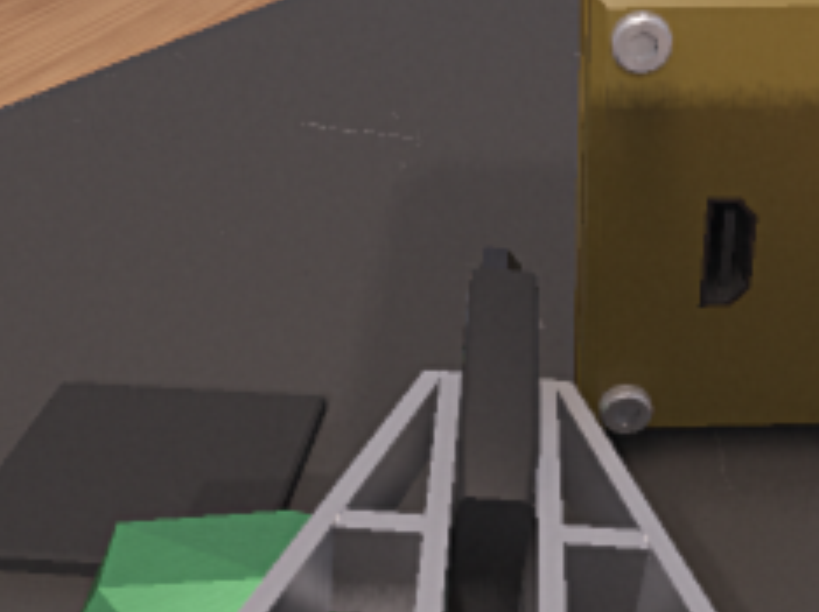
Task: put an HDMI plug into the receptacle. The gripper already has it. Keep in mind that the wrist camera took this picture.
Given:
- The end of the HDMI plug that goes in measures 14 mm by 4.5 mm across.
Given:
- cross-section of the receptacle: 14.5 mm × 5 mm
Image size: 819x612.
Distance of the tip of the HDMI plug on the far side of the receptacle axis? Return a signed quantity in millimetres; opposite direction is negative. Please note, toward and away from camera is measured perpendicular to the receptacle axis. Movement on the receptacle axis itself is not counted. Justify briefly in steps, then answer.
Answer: Leading end at [497, 298], receptacle at [728, 253]
Gap along the axis ≈ 9.8 mm
Pushed straight in, it lands at [497, 254]
Its miss has a component of 37.8 px towards the camera
Scale that way ≈ 6.82 px/mm
Offset = 37.8 / 6.82 = 5.5 mm
=> -5.5

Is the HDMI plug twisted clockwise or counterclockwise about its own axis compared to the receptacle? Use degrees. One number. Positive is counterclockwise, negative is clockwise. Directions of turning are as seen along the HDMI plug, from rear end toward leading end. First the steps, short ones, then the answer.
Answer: Across its leading end, its midline runs from [478, 297] to [517, 300]
Matched to the receptacle, that would run from [478, 299] to [517, 298]
So it's rolled about 6° clockwise
=> -6

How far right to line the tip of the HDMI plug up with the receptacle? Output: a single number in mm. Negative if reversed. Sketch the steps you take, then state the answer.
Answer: Leading end at [497, 298], receptacle at [728, 253]
Gap along the axis ≈ 9.8 mm
Pushed straight in, it lands at [497, 254]
Its miss has a component of 227.5 px left
Scale that way ≈ 8.02 px/mm
Offset = 227.5 / 8.02 = 28.4 mm
=> +28.4

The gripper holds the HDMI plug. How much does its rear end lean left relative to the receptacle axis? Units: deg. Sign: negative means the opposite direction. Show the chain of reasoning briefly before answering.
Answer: Leading end at [497, 298]
30 mm back along its center line: [491, 474]
If it were straight, that would be at [499, 477]
The difference has a component of 7.0 px left
At about 10.66 px/mm, that's 7.0 / 10.66 = 0.7 mm
Its rear end leans asin(0.7 / 30) = 1° that way, so its leading end points right
=> +1

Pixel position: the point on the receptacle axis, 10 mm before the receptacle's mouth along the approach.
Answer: [743, 297]

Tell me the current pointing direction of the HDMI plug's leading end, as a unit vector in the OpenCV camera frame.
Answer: [-0.02, -0.45, 0.89]

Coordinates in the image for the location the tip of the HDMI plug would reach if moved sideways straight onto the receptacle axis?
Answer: [743, 296]
